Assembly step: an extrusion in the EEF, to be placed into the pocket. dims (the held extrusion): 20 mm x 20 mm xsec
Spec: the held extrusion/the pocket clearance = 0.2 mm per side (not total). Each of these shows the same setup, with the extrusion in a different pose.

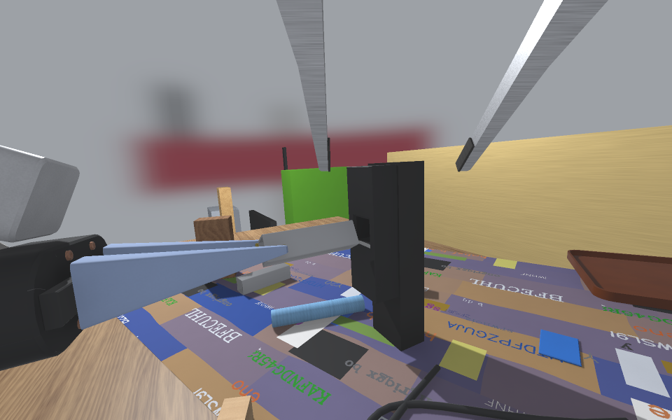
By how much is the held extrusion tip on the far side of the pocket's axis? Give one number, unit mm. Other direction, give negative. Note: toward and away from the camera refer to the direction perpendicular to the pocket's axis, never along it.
4.9
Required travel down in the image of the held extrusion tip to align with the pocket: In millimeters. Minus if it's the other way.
-2.0
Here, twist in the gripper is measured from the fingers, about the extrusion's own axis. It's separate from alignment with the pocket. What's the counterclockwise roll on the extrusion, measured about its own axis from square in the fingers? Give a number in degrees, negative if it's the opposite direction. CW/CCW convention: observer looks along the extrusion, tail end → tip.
22
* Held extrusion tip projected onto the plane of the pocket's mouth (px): [358, 233]

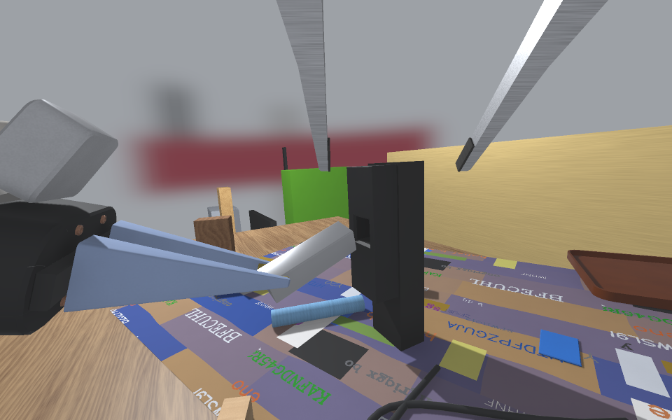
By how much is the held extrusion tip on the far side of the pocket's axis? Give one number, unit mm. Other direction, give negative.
0.6
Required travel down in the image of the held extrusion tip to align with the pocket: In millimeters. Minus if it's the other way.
-1.9
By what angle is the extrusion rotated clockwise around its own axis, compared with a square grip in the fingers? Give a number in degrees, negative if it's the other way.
20
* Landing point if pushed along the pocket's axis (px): [361, 232]

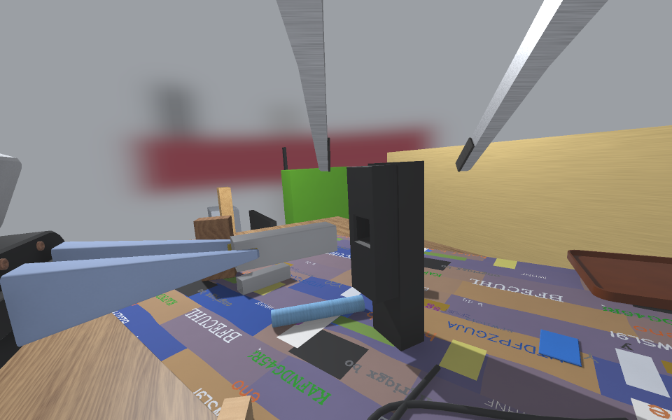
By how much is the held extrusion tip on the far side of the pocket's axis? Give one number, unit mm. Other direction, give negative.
0.0
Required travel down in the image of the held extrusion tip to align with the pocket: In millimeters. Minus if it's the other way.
0.0
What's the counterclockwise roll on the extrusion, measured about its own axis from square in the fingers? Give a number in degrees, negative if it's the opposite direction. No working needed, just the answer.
0
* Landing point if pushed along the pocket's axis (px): [361, 230]

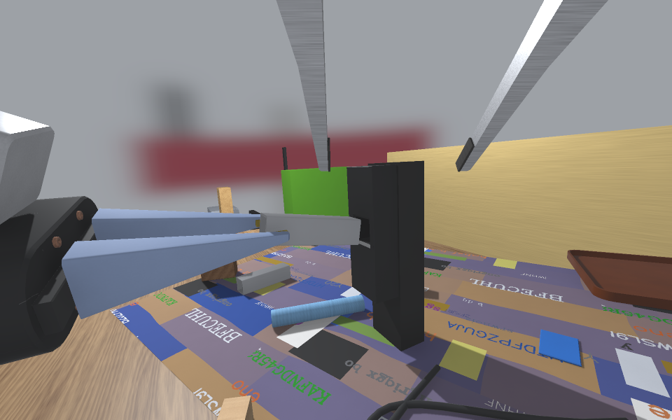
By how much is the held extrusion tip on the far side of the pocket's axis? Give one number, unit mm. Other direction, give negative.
-2.1
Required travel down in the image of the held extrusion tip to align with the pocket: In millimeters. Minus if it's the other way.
1.2
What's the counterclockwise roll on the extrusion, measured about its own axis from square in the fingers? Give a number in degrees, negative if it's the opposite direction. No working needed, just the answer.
13
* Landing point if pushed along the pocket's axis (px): [362, 228]

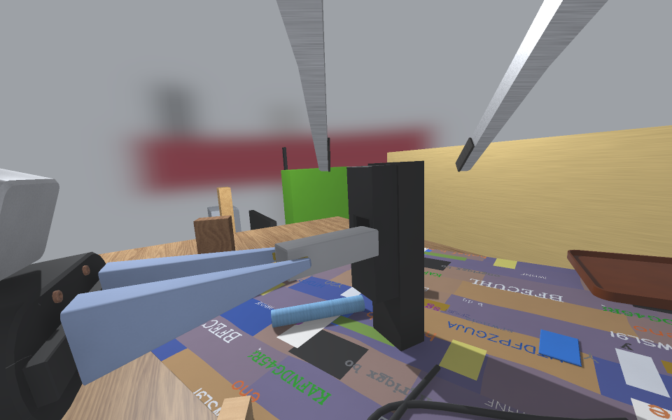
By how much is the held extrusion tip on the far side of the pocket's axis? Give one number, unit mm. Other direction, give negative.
-14.6
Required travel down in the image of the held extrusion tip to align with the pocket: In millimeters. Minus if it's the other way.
-9.0
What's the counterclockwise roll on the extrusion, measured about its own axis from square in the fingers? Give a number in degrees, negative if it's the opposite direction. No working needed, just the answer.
0
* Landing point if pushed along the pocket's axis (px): [373, 239]

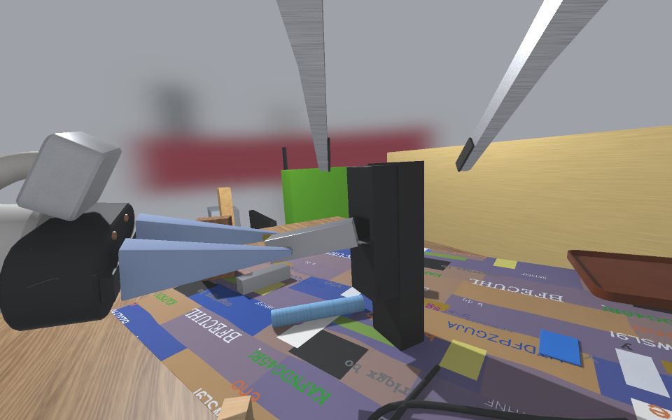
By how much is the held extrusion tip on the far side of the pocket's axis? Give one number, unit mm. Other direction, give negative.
-2.3
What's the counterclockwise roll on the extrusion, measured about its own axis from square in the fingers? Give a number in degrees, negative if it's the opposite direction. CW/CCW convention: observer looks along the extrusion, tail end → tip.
16
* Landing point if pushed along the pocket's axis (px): [362, 230]

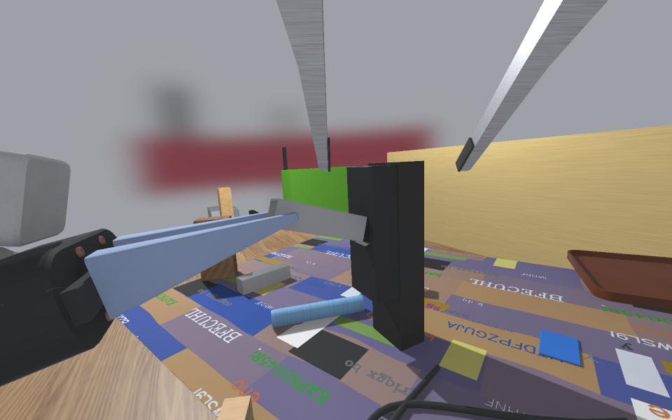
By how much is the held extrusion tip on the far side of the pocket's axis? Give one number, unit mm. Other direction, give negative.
-1.3
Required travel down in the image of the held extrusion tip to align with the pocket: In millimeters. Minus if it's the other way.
2.2
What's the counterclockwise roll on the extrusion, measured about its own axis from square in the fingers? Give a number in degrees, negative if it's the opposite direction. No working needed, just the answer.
2
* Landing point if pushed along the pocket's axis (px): [361, 227]
